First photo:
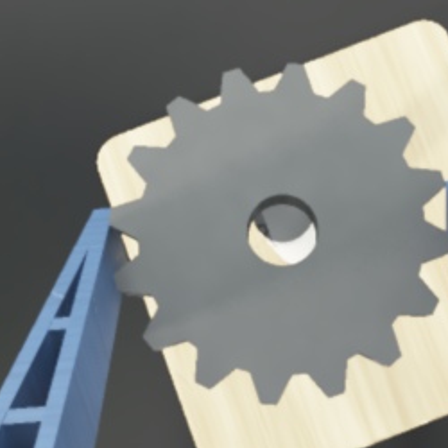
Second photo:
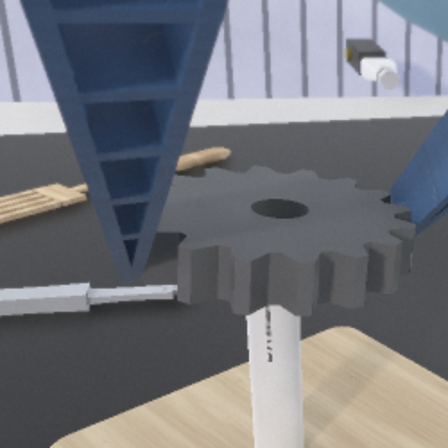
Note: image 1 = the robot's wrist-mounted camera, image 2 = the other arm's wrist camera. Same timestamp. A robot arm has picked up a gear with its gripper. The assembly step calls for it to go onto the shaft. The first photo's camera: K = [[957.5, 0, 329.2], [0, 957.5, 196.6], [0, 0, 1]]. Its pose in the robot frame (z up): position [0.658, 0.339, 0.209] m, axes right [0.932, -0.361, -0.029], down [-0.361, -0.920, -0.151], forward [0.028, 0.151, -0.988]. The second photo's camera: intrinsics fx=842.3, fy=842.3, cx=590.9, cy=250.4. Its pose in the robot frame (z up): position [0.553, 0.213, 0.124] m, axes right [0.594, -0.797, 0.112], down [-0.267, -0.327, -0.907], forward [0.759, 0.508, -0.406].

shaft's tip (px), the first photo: [283, 211]
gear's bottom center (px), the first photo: [282, 237]
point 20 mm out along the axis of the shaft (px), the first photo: [273, 194]
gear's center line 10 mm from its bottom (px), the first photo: [282, 230]
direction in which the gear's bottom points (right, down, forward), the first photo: [-0.06, 0.16, 0.99]
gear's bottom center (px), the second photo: [277, 256]
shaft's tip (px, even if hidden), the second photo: [271, 269]
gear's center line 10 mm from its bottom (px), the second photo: [280, 214]
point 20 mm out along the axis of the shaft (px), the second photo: [267, 187]
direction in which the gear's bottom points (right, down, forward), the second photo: [-0.18, 0.92, 0.36]
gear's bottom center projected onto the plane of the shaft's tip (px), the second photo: [278, 279]
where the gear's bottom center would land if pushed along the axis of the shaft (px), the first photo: [284, 240]
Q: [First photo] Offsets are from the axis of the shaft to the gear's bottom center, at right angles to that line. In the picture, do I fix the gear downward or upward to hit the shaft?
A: Fix it upward in the picture.
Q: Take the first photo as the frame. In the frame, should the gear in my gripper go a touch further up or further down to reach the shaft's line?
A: up
